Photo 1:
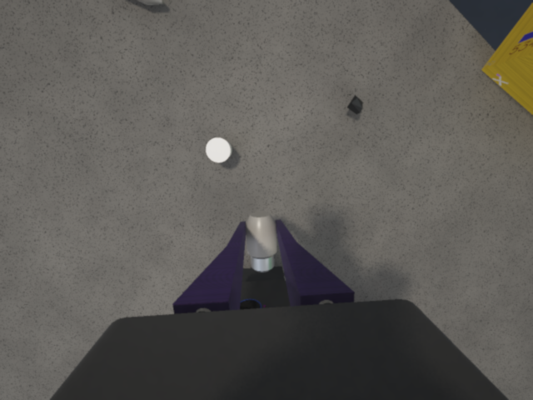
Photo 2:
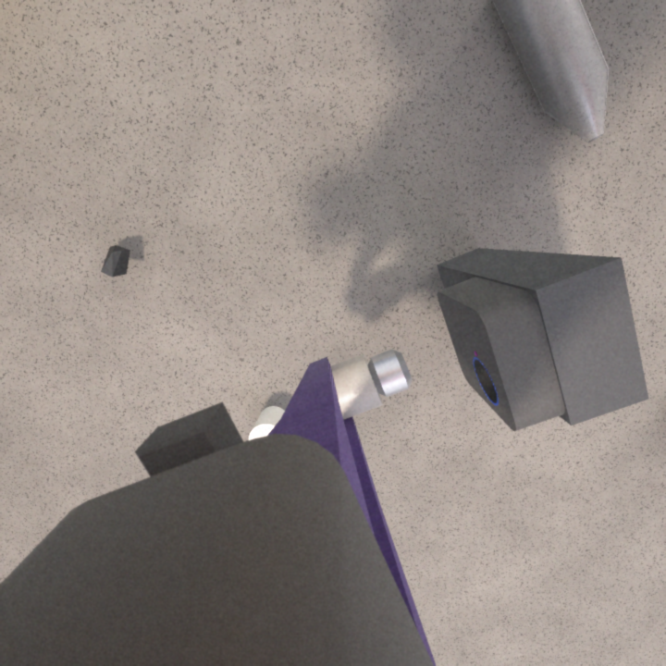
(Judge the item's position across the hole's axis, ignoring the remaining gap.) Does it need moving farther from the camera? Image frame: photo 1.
No.
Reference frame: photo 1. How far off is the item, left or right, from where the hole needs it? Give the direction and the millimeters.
12.2 mm right
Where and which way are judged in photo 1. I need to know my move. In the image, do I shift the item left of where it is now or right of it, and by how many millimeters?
Left of it, 12.2 mm
